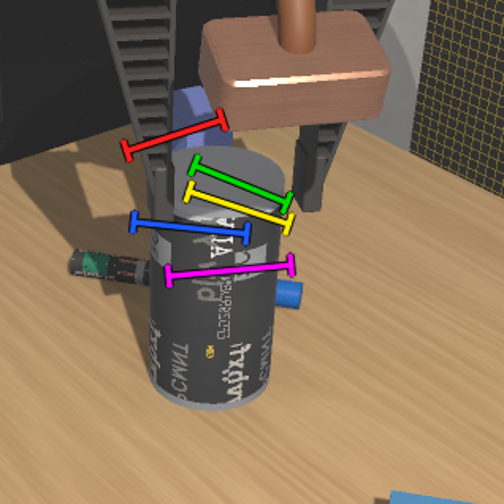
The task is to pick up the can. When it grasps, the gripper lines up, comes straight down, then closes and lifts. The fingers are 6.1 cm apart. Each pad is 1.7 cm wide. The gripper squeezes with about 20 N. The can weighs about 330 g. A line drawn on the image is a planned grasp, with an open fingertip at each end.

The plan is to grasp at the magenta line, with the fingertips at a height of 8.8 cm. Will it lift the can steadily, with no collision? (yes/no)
no
